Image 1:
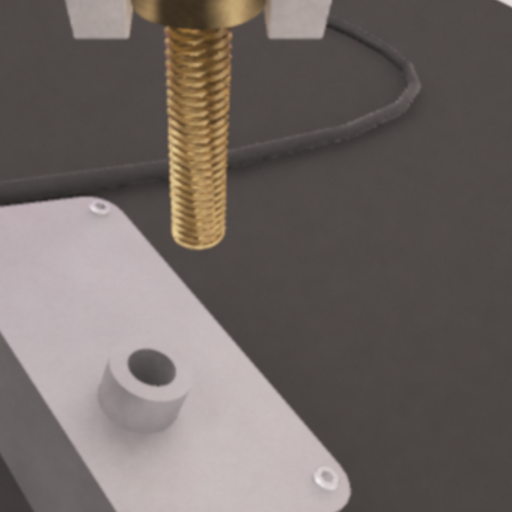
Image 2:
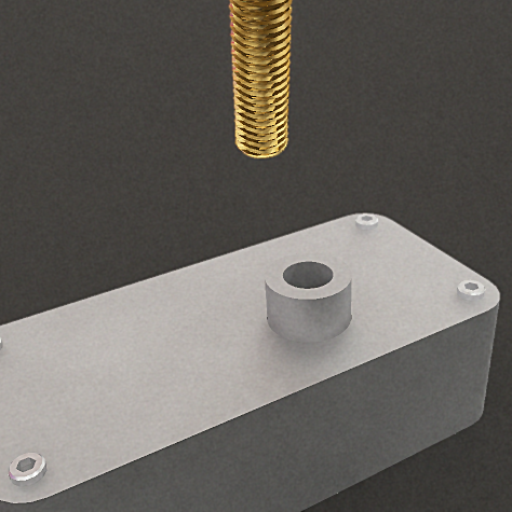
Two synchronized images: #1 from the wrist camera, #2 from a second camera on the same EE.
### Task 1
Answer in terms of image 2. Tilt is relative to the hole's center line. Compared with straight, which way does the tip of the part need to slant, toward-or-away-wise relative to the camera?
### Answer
Toward the camera
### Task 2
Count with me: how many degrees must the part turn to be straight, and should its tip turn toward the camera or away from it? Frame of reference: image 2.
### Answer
19 degrees, toward the camera.
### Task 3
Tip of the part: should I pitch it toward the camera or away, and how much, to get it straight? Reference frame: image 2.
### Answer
Toward, 19°
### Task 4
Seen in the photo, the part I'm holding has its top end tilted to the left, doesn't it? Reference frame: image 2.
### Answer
No
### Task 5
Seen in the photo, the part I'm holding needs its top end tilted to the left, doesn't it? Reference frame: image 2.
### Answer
Yes
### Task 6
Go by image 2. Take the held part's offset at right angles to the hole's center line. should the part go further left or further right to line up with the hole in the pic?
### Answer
further right
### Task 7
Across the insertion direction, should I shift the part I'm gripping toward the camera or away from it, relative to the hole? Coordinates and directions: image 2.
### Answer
I should shift it toward the camera.
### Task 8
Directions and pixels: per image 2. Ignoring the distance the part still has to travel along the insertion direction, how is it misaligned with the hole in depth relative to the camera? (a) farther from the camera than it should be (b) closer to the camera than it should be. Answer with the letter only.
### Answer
a
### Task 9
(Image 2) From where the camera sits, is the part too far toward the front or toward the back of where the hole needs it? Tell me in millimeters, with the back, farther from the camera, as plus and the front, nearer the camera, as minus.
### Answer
+1 mm
